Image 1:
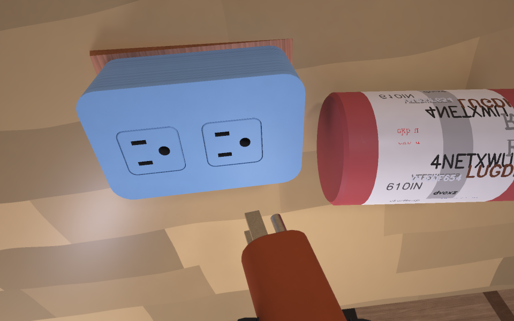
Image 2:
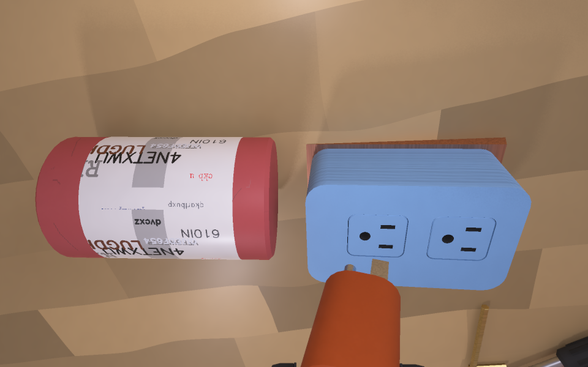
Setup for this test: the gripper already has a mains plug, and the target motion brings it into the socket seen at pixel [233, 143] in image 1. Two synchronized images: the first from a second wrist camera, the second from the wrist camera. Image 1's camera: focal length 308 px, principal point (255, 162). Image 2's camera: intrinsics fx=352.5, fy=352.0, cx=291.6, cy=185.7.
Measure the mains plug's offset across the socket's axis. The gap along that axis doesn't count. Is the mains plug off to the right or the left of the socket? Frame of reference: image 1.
It's off to the right.

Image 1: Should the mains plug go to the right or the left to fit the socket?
It should go to the left.

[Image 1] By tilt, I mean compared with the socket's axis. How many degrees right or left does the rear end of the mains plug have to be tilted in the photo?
8.9° left.

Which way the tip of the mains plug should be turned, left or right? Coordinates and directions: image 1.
It should be turned to the right.

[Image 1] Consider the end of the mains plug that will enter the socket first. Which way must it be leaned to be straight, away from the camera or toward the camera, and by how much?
Away from the camera, 5.7°

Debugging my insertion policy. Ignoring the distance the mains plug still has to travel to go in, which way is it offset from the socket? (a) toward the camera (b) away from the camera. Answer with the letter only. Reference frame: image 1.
b

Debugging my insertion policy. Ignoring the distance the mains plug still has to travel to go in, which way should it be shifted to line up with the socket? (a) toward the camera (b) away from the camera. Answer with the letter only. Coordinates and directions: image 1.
a

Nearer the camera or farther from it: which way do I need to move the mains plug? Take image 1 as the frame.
Nearer the camera.

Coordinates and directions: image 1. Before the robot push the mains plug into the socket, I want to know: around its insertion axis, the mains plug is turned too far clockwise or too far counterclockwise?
Too far clockwise

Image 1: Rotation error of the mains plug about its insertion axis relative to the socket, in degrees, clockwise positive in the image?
+3.9

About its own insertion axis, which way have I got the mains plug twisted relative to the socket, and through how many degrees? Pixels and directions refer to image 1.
Clockwise, through 3.9 degrees.
